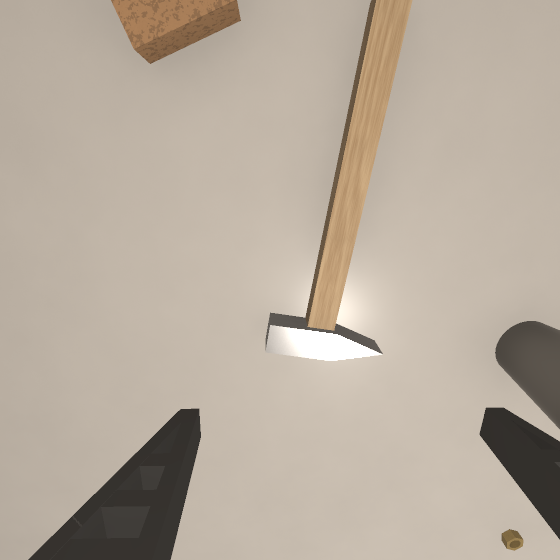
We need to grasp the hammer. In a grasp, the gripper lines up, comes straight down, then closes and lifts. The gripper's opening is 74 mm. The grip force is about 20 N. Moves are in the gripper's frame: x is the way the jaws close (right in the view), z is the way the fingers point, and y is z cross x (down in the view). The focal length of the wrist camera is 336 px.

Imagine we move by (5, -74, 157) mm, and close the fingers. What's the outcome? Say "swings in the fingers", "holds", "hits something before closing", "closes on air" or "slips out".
hits something before closing
